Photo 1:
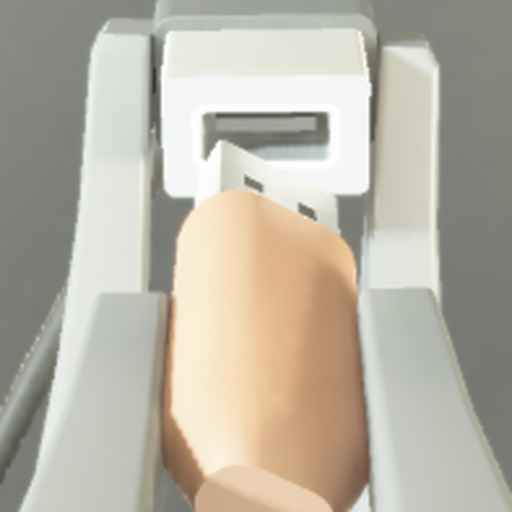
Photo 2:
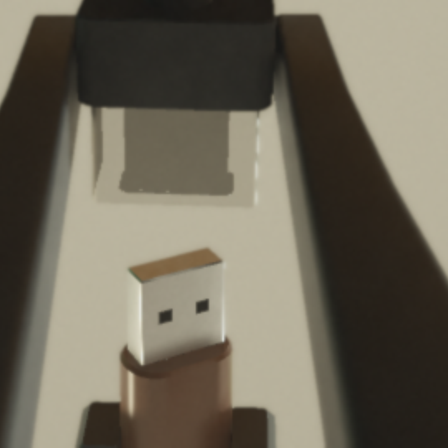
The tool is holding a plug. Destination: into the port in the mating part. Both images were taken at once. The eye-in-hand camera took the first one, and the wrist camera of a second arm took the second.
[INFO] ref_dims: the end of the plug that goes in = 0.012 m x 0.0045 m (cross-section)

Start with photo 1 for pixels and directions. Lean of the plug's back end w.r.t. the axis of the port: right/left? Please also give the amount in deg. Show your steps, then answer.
Tip at [267, 186]
30 mm back along its center line: [265, 374]
If it were straight, that would be at [271, 353]
The difference has a component of 5.8 px left
At about 13.38 px/mm, that's 5.8 / 13.38 = 0.4 mm
Its back end leans asin(0.4 / 30) = 1° that way, so its tip points right
Final answer: Left, 1 deg
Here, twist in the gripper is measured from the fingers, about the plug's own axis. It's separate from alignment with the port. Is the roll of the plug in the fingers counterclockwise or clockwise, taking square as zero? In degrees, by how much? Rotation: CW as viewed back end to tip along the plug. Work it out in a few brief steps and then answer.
Across its tip, its midline runs from [208, 157] to [325, 216]
Square in the fingers, that would run from [200, 187] to [334, 186]
So it's rolled about 30° clockwise
Final answer: Clockwise, 30 deg
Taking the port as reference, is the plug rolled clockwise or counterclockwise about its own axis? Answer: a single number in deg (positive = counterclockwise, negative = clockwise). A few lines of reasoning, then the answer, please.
Across its tip, its midline runs from [208, 157] to [325, 216]
Matched to the port, that would run from [200, 187] to [334, 186]
So it's rolled about 30° clockwise
Final answer: -30
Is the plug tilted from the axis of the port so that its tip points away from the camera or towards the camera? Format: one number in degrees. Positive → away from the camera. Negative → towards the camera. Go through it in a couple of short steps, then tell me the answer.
If it were straight, the plug would be seen about 24° from end-on
It's seen about 28° from end-on
Its back end leans 28 - 24 = 4° away from the camera, so its tip points towards the camera
Final answer: -4
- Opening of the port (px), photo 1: [266, 136]
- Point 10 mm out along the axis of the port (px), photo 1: [266, 179]
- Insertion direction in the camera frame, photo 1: [-0.02, -0.45, 0.89]
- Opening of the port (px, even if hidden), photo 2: [176, 181]
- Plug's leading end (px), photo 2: [175, 263]
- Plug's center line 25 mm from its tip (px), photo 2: [176, 432]
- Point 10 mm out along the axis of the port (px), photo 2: [176, 251]
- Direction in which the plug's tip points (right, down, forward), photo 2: [0.00, -0.96, -0.26]
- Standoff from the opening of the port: 11.8 mm
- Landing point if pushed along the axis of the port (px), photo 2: [176, 181]
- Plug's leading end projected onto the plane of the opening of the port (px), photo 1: [266, 135]
